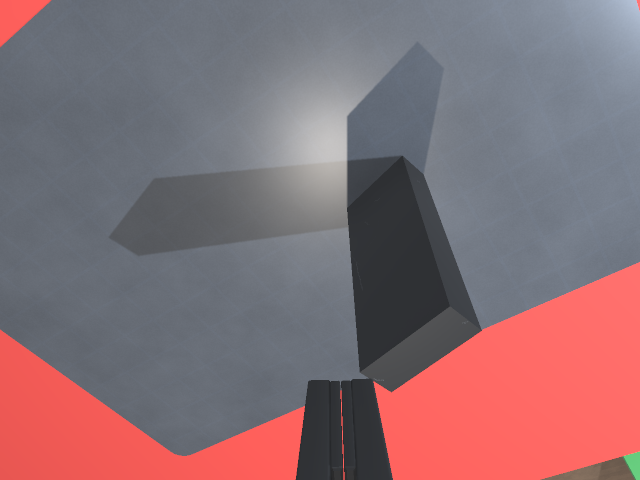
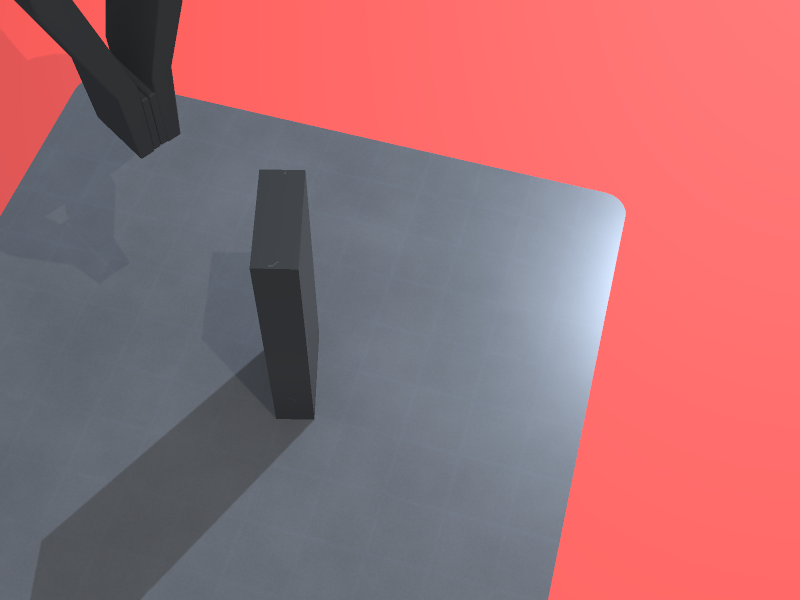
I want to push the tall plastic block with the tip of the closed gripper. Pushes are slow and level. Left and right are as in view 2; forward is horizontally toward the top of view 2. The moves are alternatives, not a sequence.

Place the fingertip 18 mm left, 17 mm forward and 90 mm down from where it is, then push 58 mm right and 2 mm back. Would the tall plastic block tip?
Yes.

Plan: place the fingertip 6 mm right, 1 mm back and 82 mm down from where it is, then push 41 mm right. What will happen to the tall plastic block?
It starts to tip over.

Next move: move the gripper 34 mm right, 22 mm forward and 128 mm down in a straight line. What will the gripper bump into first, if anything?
The tall plastic block
